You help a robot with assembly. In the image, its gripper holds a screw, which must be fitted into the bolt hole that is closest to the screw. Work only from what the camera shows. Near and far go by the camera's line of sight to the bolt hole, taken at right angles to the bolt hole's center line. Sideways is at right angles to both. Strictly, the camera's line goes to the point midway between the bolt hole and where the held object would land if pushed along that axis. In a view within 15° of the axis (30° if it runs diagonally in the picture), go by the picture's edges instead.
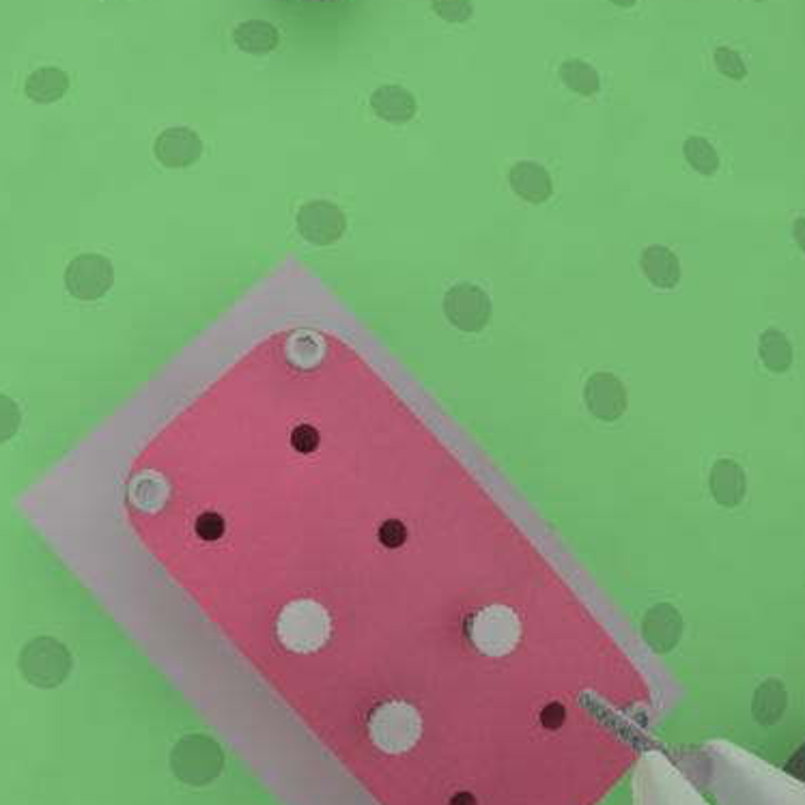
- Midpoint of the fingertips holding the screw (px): [677, 757]
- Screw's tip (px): [585, 698]
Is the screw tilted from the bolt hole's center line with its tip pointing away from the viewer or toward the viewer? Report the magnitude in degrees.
Toward, 11 degrees
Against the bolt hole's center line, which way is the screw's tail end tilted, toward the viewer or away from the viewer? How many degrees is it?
Away, 11 degrees
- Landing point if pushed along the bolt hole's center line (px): [561, 690]
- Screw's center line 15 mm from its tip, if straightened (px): [633, 712]
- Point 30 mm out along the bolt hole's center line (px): [644, 751]
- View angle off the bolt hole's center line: 24 degrees
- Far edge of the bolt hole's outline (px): [565, 720]
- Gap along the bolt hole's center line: 9.1 mm
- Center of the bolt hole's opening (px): [553, 716]
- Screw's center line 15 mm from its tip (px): [640, 740]
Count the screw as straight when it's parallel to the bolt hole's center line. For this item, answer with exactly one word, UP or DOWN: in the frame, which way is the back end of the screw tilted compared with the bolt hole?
DOWN
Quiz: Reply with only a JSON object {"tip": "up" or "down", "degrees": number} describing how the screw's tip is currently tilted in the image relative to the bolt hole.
{"tip": "up", "degrees": 12}
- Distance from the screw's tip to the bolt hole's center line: 3.9 mm
